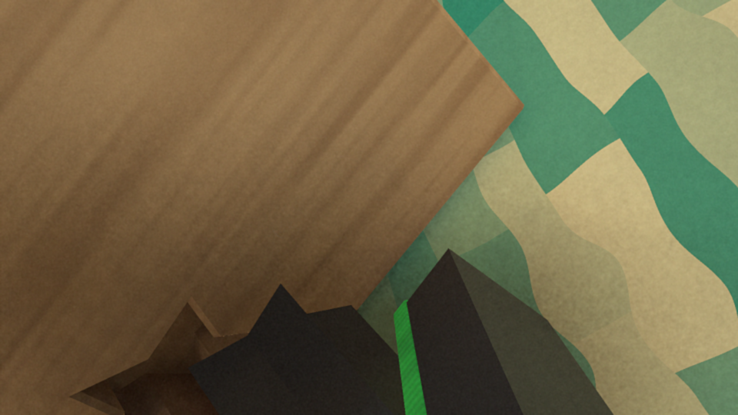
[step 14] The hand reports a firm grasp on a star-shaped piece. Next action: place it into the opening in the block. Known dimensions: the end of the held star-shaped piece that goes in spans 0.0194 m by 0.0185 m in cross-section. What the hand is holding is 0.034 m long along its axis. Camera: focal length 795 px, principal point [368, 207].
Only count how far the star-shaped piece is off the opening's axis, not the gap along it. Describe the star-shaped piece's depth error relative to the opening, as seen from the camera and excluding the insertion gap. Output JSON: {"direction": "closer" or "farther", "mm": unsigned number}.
{"direction": "closer", "mm": 4.6}
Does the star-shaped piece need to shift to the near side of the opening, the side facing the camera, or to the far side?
far
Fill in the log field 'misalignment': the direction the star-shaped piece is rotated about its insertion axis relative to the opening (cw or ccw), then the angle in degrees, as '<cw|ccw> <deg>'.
ccw 4
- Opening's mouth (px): [181, 385]
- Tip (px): [272, 355]
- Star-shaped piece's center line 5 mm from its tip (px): [297, 387]
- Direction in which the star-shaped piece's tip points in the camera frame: [-0.58, -0.54, 0.61]
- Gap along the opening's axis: 7.2 mm
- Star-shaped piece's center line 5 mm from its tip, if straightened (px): [297, 387]
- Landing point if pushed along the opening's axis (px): [239, 313]
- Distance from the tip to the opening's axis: 10.6 mm
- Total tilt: 0 degrees
